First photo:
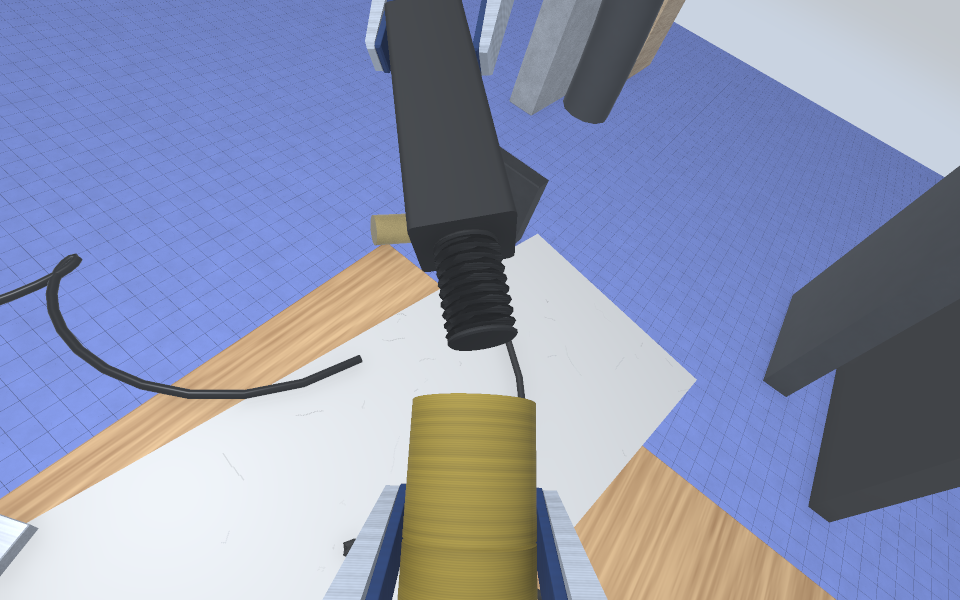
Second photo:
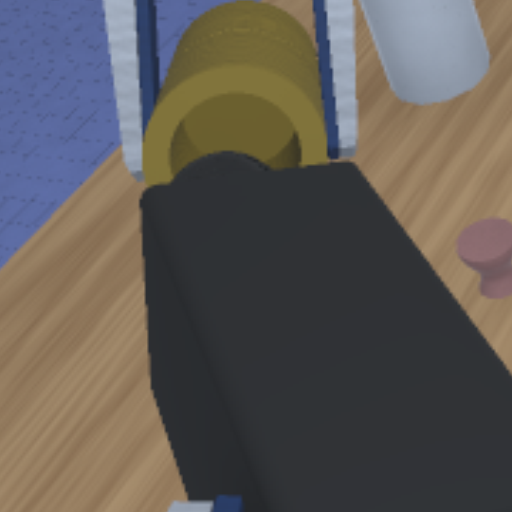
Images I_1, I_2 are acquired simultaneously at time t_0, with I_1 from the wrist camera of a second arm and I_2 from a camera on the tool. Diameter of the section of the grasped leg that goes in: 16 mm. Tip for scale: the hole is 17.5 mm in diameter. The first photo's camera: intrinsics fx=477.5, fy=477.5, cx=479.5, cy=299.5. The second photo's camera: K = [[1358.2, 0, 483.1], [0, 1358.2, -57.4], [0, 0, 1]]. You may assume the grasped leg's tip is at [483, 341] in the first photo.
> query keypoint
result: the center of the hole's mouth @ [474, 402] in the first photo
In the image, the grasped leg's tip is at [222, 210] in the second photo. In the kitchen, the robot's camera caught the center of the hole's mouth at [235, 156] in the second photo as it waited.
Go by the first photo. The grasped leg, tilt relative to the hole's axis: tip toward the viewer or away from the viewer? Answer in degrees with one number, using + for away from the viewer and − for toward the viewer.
-1

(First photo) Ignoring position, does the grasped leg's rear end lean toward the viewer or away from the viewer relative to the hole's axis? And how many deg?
away, 1°

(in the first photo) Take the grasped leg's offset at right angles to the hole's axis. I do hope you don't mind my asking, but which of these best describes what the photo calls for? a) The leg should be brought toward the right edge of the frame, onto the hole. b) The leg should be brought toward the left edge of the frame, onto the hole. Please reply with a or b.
b

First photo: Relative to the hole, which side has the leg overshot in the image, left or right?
Right

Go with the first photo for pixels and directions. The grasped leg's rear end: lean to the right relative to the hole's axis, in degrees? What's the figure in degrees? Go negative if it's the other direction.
-12

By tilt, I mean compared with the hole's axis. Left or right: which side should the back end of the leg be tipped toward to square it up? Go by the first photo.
Right

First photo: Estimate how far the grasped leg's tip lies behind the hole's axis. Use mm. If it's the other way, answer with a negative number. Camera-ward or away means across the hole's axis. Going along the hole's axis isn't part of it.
3

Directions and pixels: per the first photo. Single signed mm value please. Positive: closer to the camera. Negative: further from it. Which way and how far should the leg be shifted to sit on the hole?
3

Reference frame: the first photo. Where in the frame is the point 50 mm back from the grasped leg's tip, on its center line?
[448, 150]

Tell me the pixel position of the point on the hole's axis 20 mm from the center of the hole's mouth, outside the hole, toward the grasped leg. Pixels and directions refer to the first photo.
[477, 307]

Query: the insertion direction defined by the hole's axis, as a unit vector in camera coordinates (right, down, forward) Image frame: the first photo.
[-0.03, 0.94, -0.33]

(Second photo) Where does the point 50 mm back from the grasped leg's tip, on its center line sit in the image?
[311, 383]

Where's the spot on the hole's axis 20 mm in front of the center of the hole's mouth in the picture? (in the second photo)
[229, 204]

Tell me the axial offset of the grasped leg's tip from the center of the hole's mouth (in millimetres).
13 mm

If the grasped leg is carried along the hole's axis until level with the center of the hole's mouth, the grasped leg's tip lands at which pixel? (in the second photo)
[226, 177]

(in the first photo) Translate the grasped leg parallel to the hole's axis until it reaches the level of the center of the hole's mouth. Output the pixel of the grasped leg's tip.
[481, 404]
